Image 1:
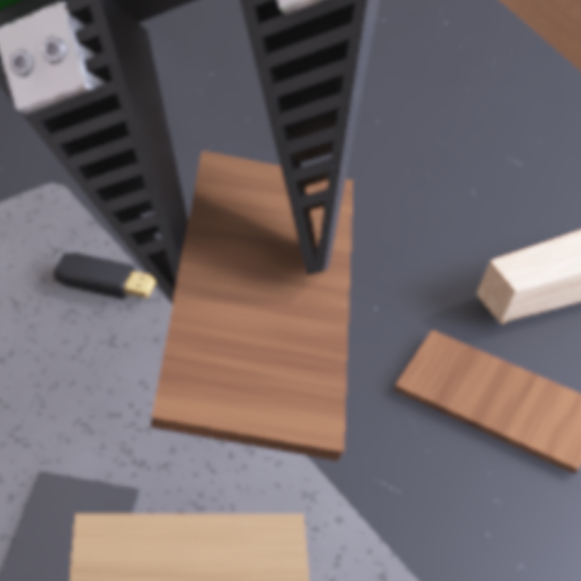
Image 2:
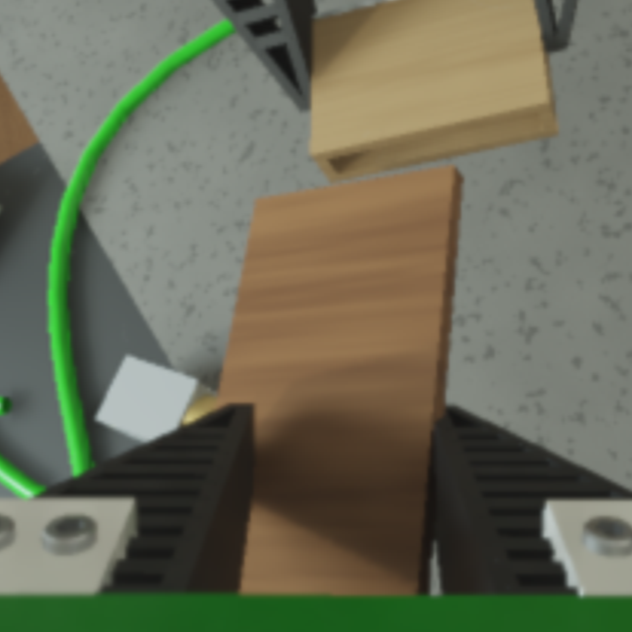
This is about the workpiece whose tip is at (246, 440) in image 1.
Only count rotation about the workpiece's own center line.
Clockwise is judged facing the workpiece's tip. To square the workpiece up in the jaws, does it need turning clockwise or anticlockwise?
anticlockwise
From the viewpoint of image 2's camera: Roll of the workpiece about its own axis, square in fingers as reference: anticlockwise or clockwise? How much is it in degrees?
29 degrees anticlockwise
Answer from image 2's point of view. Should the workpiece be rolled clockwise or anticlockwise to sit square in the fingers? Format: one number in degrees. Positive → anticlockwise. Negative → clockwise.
-29
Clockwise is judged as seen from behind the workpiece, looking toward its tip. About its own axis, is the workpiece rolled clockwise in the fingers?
no
